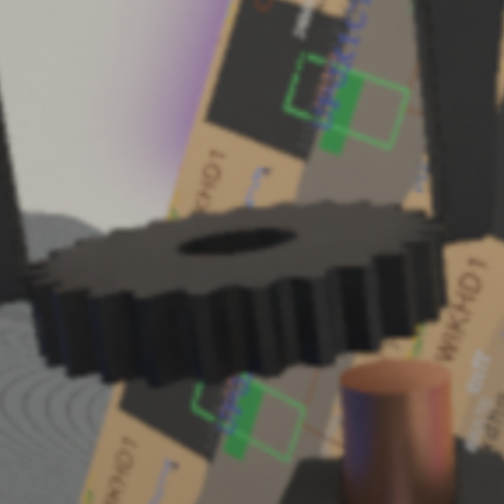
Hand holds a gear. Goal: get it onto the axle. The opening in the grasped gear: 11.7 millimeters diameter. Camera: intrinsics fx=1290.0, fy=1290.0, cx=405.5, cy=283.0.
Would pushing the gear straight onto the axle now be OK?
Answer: Not yet. Tilt the gear's back end 3 degrees right, pivoting on its leading end. Shift the gear 13.9 mm right and 5.2 mm to the near side. Then slide it straight on.

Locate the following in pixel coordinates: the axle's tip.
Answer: (394, 375)

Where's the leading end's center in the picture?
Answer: (247, 320)

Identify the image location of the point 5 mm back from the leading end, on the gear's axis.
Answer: (240, 270)

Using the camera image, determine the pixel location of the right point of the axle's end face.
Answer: (450, 371)

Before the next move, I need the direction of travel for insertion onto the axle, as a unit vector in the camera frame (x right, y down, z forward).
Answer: [0.04, 0.97, 0.24]

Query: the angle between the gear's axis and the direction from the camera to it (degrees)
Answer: 75

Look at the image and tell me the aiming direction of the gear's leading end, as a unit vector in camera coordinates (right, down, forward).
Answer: [0.10, 0.97, 0.24]

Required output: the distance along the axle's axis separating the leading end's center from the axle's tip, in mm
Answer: 4.9

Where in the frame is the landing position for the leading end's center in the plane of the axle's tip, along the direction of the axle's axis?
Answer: (250, 368)

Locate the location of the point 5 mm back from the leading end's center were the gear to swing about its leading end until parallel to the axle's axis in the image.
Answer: (243, 270)
